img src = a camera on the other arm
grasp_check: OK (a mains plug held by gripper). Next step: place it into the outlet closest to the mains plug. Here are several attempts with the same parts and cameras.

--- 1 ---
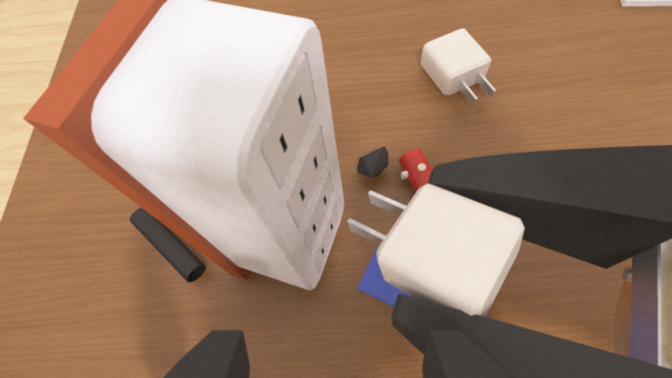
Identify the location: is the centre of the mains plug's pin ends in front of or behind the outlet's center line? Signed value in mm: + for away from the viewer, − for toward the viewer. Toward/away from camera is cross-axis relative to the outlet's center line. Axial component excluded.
9.1
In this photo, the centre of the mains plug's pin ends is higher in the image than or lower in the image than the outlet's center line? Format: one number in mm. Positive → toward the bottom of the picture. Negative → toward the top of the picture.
5.7
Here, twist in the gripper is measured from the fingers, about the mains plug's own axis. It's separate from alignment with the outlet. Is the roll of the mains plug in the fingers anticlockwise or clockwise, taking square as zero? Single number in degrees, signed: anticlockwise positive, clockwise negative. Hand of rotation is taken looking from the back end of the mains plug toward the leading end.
-7
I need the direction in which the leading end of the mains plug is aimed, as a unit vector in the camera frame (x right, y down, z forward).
[-0.78, -0.35, 0.52]

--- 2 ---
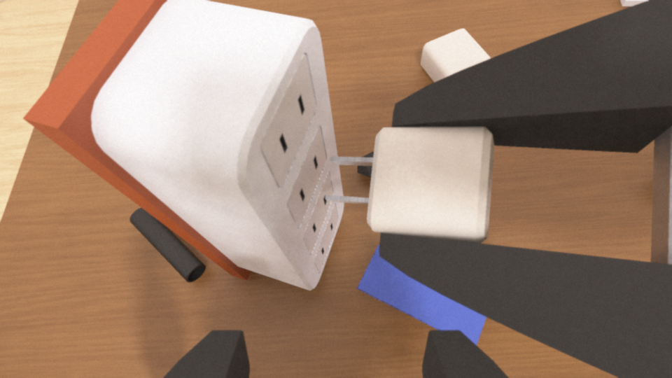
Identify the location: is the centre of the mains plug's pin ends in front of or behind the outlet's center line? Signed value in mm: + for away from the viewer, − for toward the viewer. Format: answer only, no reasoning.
1.2
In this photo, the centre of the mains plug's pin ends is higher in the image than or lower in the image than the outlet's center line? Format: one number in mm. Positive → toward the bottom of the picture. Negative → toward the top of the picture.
-1.7
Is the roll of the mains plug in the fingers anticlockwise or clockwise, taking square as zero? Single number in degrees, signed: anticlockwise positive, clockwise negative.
0
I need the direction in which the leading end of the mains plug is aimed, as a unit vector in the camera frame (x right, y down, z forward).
[-0.90, -0.06, 0.42]

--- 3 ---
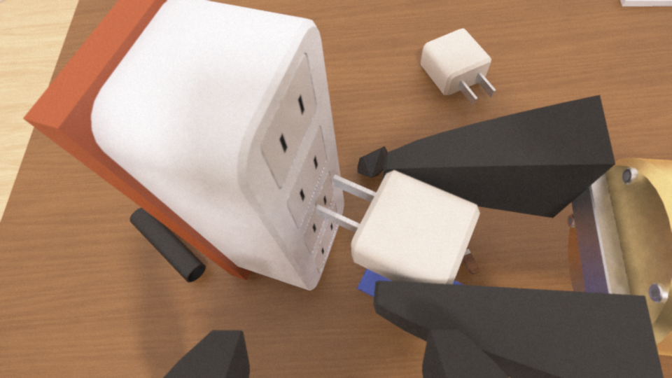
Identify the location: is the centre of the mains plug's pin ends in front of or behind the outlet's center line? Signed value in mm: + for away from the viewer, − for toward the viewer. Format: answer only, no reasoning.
8.3
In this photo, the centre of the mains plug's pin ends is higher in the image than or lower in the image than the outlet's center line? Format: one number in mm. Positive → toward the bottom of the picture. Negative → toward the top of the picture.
3.7
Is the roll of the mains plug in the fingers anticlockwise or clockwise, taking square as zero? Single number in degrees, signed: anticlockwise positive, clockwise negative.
1
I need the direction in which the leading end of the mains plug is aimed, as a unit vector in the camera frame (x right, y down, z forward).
[-0.89, -0.40, 0.23]

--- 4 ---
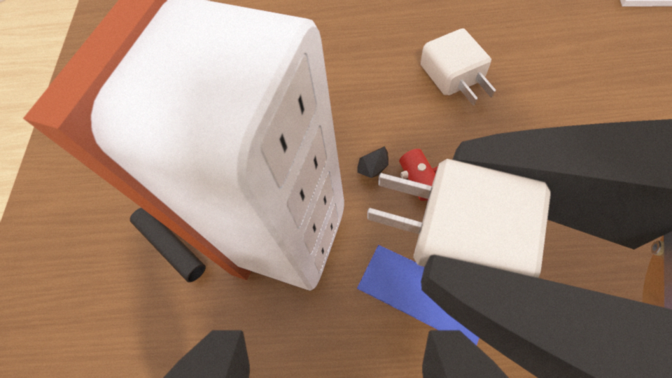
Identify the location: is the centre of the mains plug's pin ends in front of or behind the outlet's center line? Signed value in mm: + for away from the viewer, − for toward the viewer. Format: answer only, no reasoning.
0.0
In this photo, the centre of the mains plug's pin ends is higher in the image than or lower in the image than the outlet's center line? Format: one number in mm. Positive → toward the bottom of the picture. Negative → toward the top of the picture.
0.0
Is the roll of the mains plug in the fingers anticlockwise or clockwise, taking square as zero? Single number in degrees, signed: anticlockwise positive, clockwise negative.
0
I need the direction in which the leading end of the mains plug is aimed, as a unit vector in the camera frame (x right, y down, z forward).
[-0.94, -0.26, 0.21]

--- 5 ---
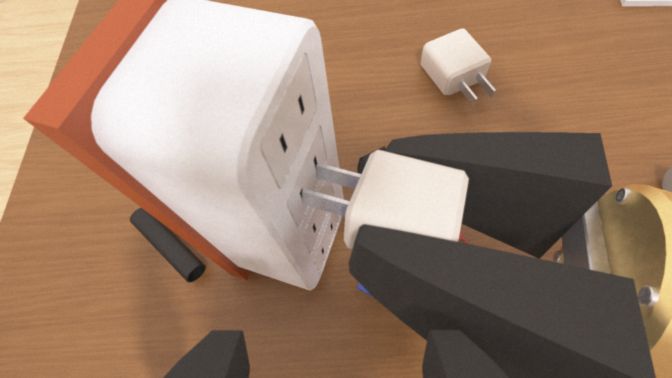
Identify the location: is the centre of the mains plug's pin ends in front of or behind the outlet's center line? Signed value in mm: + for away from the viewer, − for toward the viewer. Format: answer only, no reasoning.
1.3
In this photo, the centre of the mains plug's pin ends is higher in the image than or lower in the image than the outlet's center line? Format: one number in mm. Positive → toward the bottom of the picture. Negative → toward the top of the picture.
1.4
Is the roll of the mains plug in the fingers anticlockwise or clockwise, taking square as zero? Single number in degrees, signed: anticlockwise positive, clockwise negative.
0
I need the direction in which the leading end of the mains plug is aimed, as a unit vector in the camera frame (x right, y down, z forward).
[-0.94, -0.26, 0.21]

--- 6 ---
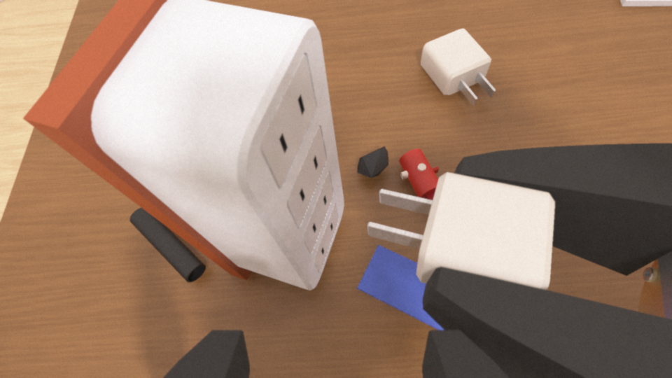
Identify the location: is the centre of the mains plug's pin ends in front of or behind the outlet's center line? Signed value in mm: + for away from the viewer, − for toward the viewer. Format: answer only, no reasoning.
-1.3
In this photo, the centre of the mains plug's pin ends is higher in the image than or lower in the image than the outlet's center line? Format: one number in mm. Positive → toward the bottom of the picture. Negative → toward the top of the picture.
4.8
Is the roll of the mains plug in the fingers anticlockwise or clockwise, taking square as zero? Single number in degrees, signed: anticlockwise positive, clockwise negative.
0
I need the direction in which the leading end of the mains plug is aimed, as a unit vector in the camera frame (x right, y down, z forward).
[-0.93, -0.22, 0.29]
